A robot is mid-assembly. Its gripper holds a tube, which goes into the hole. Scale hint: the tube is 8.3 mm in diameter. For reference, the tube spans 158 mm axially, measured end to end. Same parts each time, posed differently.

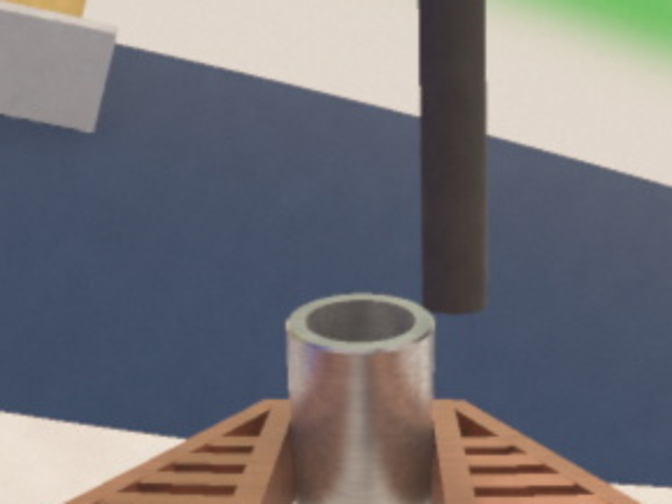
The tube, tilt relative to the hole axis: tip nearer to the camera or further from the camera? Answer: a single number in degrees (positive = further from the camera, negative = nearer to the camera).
-6
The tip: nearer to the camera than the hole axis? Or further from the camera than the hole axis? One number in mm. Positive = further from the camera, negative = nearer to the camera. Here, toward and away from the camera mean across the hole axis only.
-0.3
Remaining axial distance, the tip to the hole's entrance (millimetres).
2.2 mm

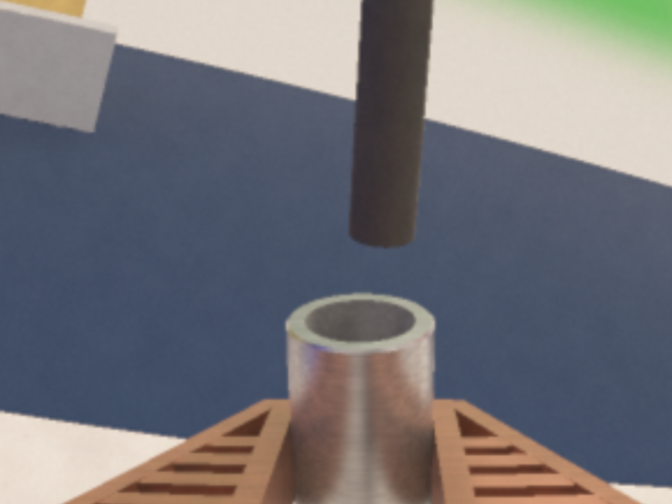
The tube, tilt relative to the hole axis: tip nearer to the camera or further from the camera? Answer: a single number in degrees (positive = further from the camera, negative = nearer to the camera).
6
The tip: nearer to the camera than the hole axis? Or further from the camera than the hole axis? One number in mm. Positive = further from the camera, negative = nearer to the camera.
-1.1
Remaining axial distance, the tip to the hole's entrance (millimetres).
12.0 mm
